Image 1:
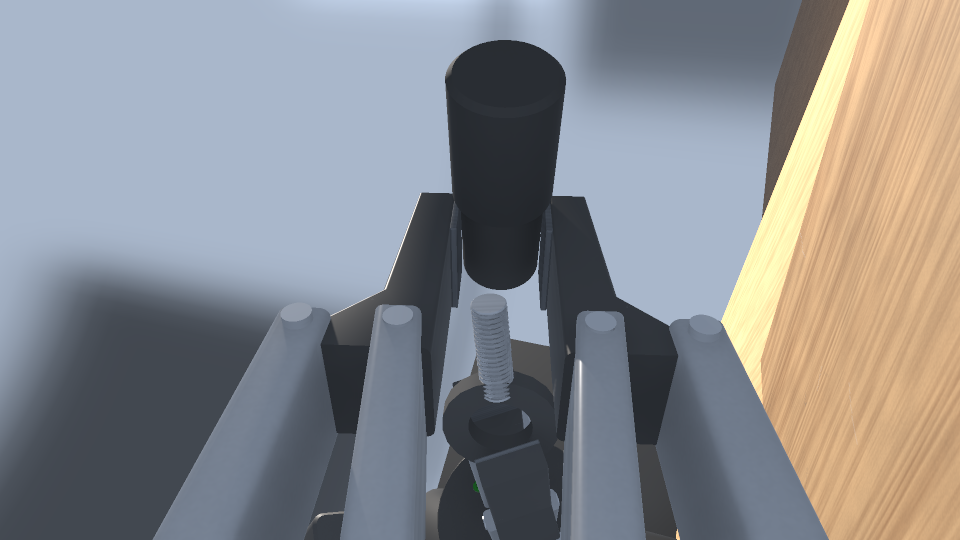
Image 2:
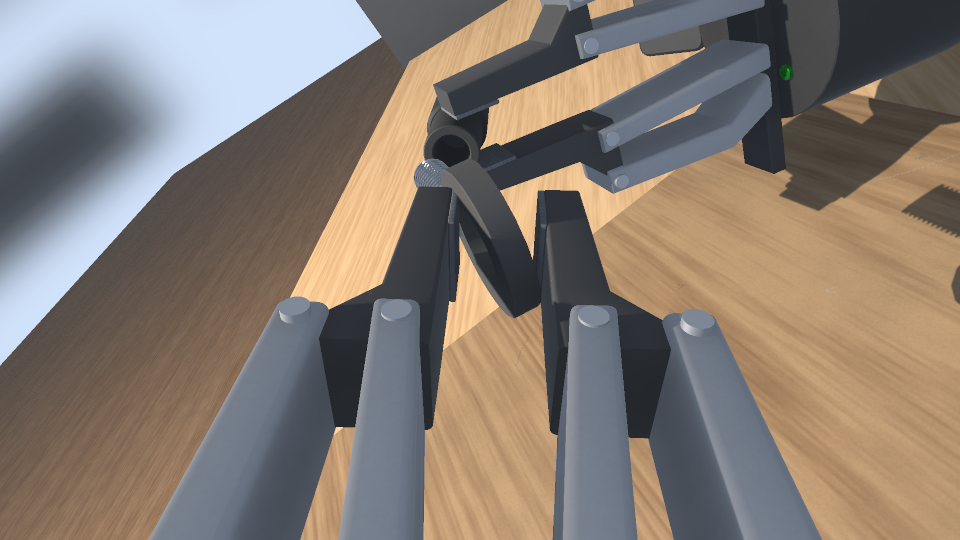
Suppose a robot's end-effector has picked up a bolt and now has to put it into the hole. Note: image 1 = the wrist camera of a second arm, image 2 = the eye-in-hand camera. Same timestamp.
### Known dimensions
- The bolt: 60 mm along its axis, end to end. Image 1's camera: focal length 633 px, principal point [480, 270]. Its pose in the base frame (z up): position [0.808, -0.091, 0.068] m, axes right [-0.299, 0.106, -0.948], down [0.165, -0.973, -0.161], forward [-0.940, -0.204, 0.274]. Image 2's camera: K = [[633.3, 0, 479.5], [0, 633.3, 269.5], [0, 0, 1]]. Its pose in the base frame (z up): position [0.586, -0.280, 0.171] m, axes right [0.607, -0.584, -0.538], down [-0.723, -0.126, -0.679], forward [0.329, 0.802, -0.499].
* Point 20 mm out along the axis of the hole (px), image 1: [499, 307]
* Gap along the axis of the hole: 22.9 mm
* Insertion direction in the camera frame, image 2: [0.04, -0.49, 0.87]
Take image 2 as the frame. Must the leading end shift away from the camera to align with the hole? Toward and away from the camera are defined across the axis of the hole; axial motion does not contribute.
Yes
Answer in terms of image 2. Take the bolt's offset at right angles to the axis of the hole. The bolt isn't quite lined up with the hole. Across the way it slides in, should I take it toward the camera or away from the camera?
away
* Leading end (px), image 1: [488, 303]
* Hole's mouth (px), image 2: [451, 153]
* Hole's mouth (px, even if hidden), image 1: [500, 260]
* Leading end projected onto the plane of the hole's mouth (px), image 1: [488, 249]
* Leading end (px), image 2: [430, 175]
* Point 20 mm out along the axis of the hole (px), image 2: [446, 177]
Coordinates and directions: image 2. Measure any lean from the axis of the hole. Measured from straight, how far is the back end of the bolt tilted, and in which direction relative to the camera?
7.6°, toward the camera
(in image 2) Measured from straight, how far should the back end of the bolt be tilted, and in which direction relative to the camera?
7.6°, away from the camera
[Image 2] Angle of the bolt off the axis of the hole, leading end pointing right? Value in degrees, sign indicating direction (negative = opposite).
-21.9
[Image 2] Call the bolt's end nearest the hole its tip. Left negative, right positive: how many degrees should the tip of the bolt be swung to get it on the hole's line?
21.9°
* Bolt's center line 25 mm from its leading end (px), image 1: [496, 375]
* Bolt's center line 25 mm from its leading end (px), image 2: [461, 209]
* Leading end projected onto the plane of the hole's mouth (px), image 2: [438, 147]
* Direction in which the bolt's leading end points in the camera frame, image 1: [-0.09, -0.85, -0.52]
